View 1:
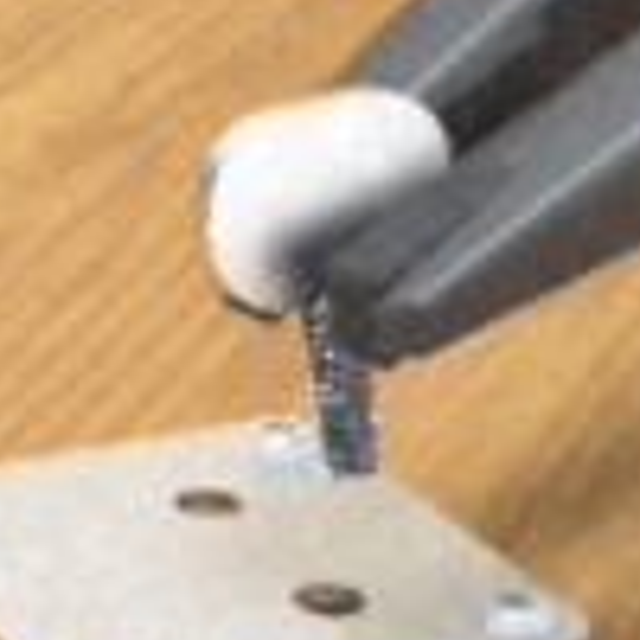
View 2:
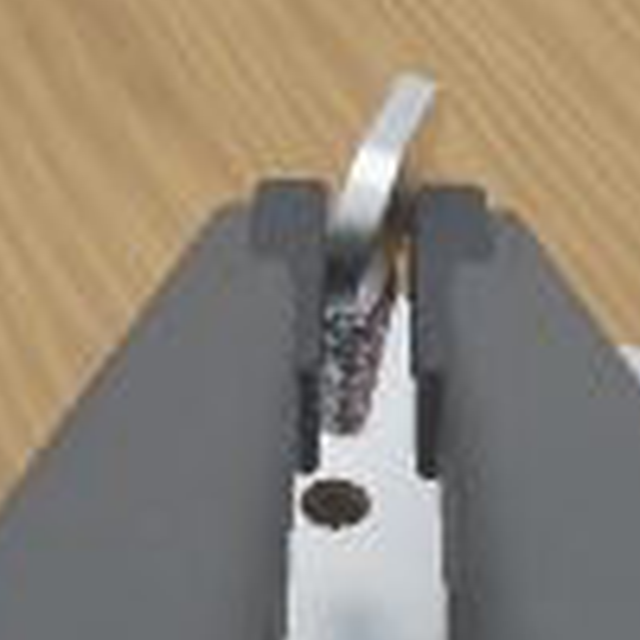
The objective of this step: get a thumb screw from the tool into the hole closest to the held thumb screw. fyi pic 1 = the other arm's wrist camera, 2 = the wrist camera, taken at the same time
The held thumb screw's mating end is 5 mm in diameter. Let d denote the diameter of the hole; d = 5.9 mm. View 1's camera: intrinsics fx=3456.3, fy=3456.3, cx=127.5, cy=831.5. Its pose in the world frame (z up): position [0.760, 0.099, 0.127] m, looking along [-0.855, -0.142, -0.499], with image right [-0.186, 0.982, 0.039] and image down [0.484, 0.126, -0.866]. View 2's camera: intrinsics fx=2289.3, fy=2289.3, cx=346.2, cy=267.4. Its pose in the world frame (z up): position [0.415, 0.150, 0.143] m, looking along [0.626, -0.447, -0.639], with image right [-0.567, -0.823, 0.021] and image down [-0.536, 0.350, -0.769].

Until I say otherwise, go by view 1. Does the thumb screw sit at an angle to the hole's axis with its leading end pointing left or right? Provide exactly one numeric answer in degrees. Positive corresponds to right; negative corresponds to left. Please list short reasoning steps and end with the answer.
Leading end at (349, 470)
20 mm back along its center line: (324, 215)
If it were straight, that would be at (368, 218)
The difference has a component of 44.2 px left
At about 13.73 px/mm, that's 44.2 / 13.73 = 3.2 mm
Its rear end leans asin(3.2 / 20) = 9° that way, so its leading end points right
So: 9
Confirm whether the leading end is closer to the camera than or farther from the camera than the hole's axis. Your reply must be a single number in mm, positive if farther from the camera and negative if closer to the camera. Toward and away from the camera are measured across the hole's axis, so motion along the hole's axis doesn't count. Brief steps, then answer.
View 1: leading end at (349, 470), hole at (329, 599)
View 2: leading end at (337, 419), hole at (334, 503)
Let g be the gap along the axis, d the offset away from view 1's camera, and s the offset to the right in view 1
s ≈ 0.7 mm
In view 1 it looks 9.8 mm out along the axis: 0.9 g + 0.44 d = 9.8
In view 2 it looks 6.5 mm out along the axis: 0.7 g - 0.54 d - 0.47 s = 6.5
Solving: g = 10.4 mm, d = 0.9 mm
So: 0.9
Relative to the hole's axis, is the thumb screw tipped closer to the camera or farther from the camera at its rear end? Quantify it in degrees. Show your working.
If it were straight, the thumb screw would be seen about 66° from end-on
It's seen about 69° from end-on
Its rear end leans 69 - 66 = 3° farther from the camera, so its leading end points closer to the camera
So: Farther, 3°
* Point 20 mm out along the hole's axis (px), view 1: (348, 356)
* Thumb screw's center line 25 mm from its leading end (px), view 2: (395, 151)
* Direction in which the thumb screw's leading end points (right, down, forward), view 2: [-0.17, 0.80, 0.57]
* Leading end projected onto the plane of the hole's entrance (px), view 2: (334, 513)
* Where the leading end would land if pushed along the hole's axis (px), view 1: (339, 595)
